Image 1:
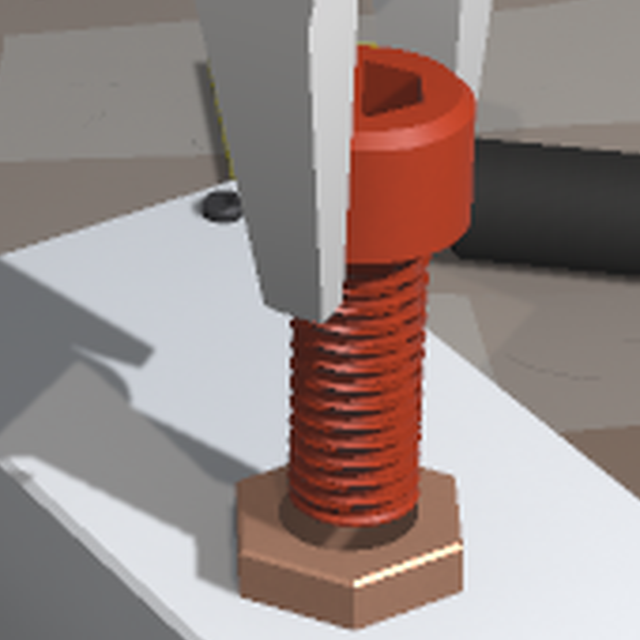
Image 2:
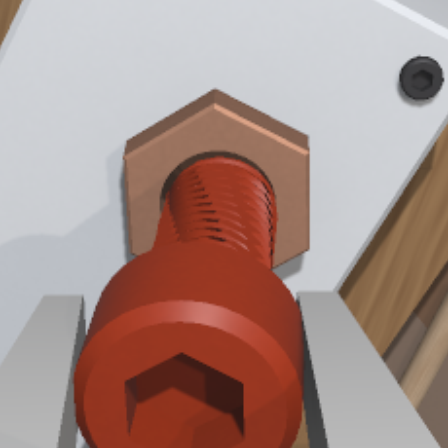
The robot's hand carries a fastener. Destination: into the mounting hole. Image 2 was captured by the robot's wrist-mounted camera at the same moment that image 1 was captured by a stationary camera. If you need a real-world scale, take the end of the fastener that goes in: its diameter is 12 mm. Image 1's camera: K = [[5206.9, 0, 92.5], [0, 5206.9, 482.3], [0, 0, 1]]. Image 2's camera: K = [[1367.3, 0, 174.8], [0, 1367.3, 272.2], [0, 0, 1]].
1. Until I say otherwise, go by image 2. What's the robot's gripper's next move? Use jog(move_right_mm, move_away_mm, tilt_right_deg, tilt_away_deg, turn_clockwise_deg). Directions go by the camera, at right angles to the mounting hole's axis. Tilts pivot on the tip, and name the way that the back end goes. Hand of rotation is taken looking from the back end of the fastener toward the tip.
jog(-0.4, 0.8, 3, 0, 0)
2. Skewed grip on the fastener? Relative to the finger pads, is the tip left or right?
right
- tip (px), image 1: (352, 495)
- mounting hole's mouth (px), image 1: (348, 511)
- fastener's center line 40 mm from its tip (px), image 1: (366, 88)
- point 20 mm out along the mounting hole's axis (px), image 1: (348, 319)
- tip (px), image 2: (221, 207)
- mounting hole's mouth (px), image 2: (217, 205)
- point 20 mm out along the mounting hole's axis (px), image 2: (213, 291)
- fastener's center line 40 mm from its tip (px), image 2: (184, 410)
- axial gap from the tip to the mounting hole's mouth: 0.22 cm
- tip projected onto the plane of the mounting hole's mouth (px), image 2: (222, 199)
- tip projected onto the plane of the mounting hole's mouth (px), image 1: (352, 516)
